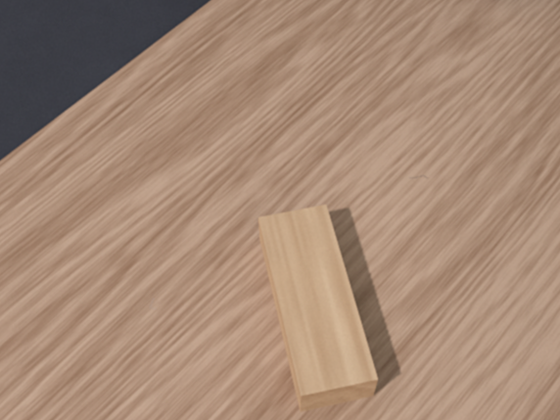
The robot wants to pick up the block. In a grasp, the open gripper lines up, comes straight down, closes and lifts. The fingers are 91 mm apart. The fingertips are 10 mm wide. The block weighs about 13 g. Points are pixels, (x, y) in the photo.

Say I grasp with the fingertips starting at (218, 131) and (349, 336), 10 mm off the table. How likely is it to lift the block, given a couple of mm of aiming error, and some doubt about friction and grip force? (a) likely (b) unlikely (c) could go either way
b
